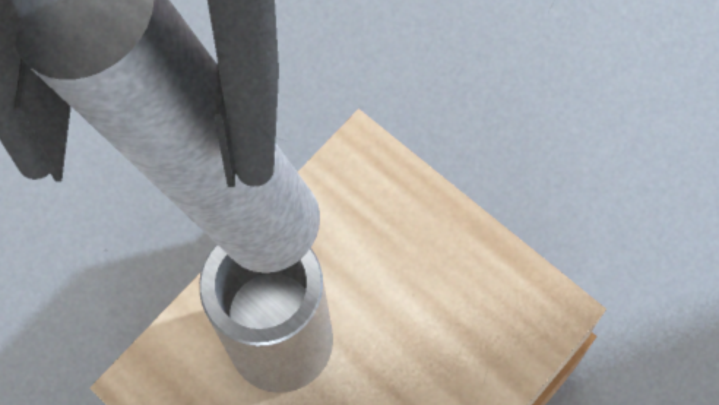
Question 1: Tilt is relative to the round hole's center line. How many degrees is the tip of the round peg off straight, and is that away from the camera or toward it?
4.4°, toward the camera

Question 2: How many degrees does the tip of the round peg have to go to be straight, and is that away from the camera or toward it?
4.4°, away from the camera

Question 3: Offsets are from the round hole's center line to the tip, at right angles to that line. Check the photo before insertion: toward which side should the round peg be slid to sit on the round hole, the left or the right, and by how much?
The left, 4.3 mm

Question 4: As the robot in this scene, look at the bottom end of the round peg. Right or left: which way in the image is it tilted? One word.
right

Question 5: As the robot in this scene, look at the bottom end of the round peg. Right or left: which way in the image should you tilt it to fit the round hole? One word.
left

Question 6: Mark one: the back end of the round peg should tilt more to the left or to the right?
right
